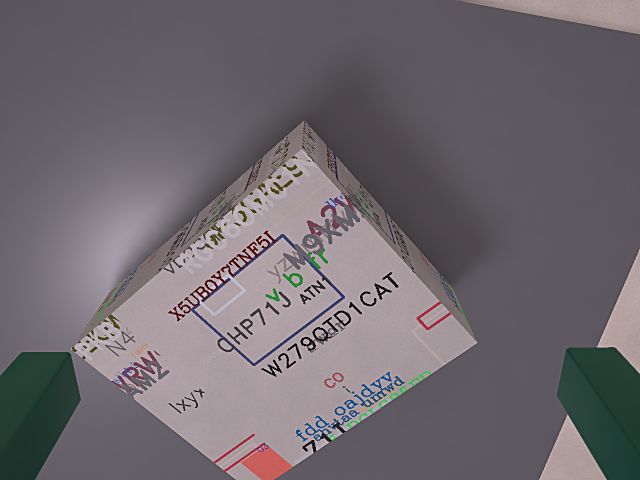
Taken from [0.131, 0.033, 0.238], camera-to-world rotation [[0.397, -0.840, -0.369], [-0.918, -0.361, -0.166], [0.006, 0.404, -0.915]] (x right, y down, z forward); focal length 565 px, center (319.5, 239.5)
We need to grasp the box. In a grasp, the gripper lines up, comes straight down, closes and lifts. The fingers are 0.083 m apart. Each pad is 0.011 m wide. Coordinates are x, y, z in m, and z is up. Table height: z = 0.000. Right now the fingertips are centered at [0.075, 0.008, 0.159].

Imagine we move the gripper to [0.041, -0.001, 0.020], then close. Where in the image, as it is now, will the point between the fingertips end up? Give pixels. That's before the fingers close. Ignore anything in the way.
[304, 238]

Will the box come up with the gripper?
No

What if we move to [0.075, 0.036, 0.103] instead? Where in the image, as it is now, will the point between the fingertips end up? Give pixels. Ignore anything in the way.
[219, 203]

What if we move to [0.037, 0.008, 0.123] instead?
[258, 400]
